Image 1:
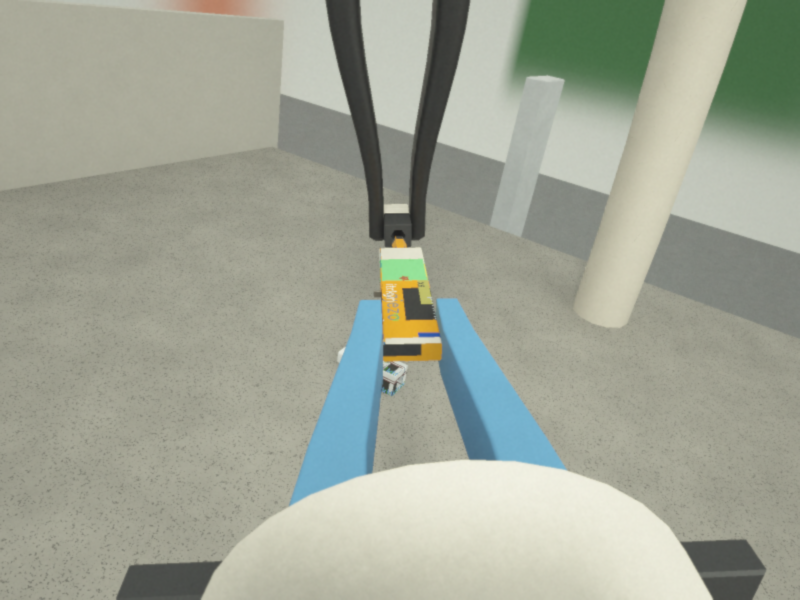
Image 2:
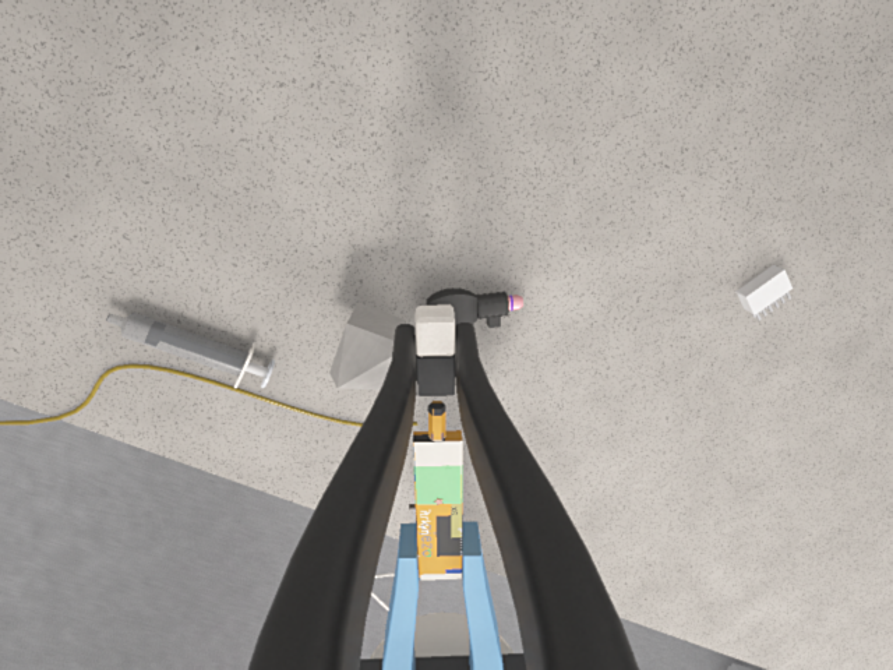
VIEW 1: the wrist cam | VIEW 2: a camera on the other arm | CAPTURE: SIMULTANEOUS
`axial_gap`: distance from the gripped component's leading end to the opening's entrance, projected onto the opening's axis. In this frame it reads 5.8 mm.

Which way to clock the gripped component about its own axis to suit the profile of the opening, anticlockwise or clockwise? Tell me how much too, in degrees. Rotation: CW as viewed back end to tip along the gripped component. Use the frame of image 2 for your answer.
0.0 degrees
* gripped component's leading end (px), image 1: (398, 242)
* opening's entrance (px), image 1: (398, 236)
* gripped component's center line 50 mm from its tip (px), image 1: (407, 309)
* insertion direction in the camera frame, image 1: [-0.05, -0.48, 0.88]
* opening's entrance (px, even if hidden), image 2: (436, 387)
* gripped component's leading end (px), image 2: (436, 404)
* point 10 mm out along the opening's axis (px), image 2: (436, 416)
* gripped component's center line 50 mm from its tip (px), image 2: (439, 528)
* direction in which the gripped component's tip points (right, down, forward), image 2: [-0.01, -0.89, -0.46]
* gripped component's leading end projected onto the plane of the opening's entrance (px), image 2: (436, 387)
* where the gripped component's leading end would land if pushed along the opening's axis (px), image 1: (398, 236)
